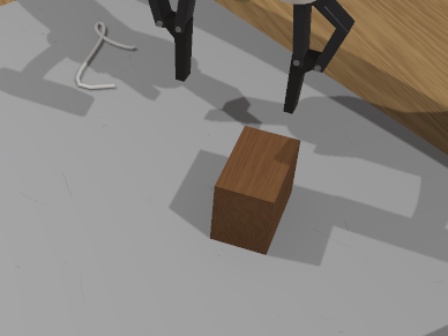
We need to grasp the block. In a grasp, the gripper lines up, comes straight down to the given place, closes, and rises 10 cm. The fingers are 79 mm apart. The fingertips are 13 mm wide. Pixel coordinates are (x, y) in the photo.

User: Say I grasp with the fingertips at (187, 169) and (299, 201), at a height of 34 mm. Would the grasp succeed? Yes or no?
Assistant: Yes
